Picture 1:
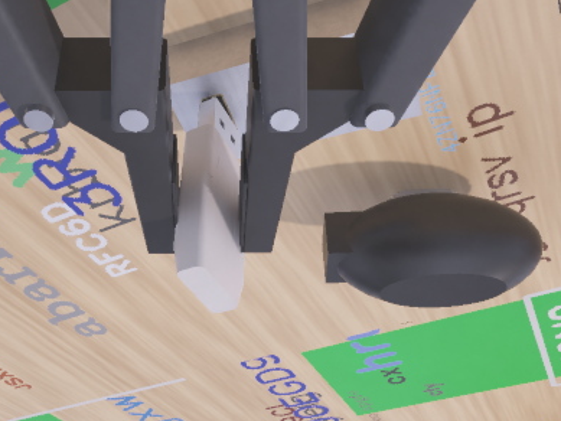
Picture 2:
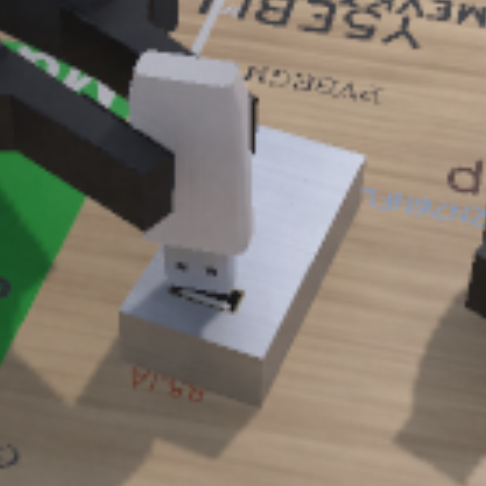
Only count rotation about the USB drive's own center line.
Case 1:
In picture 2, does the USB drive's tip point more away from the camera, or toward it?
away

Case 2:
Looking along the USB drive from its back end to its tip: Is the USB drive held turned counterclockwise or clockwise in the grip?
counterclockwise

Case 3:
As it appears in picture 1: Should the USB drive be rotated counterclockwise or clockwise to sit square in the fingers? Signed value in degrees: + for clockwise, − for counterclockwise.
29

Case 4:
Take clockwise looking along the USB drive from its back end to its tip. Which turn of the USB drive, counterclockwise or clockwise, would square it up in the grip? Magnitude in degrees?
29 deg clockwise
